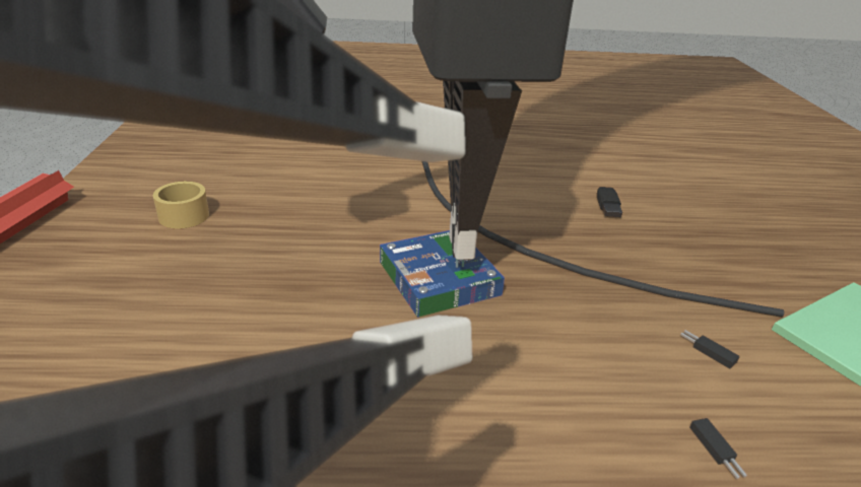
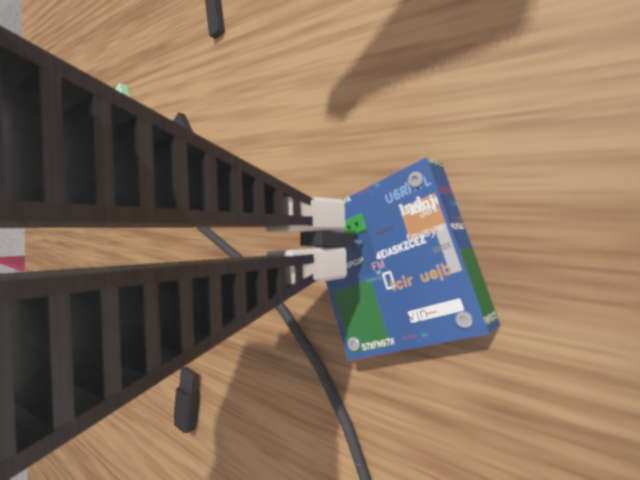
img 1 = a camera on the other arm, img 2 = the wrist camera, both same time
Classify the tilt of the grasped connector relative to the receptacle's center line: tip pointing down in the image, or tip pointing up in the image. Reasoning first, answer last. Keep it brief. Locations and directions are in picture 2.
Tip at (356,242)
20 mm back along its center line: (326,239)
If it were straight, that would be at (321,243)
The difference has a component of 4.3 px up in the image
At about 3.14 px/mm, that's 4.3 / 3.14 = 1.4 mm
Its rear end leans asin(1.4 / 20) = 4° that way, so its tip points down in the image
Final answer: down
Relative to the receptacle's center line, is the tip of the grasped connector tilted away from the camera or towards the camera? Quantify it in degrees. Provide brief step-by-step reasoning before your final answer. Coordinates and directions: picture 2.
If it were straight, the grasped connector would be seen about 34° from end-on
It's seen about 29° from end-on
Its rear end leans 34 - 29 = 5° towards the camera, so its tip points away from the camera
Final answer: away, 5°
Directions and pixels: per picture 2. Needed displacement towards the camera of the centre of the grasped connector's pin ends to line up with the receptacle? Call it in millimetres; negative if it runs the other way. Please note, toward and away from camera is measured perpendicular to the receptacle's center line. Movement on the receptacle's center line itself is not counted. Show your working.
Picture 2: tip at (356,242), receptacle at (352,226)
Picture 1: tip at (459,266), receptacle at (464,272)
Let g be the gap along the axis, d the offset away from picture 2's camera, and s the offset downward in picture 2
s ≈ 5.8 mm
In picture 2 it looks -1.6 mm out along the axis: 0.56 g + 0.83 d - 0.03 s = -1.6
In picture 1 it looks 3.3 mm out along the axis: 0.82 g + 0.12 d + 0.56 s = 3.3
Solving: g = 0.3 mm, d = -2.0 mm
Final answer: -2.0
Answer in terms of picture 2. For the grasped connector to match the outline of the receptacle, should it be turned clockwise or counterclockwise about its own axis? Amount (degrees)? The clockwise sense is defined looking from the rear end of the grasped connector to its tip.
counterclockwise, 18°
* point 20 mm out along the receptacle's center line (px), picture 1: (467,243)
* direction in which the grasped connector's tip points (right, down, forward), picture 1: [0.03, 0.80, 0.60]
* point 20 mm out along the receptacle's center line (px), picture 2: (317,225)
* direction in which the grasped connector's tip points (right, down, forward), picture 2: [0.56, 0.04, 0.83]
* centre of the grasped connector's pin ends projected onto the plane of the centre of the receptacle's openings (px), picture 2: (357,242)
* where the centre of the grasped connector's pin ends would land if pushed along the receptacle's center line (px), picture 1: (459,267)
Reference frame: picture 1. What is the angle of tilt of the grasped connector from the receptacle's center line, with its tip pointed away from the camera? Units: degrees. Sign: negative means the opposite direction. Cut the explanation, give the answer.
5
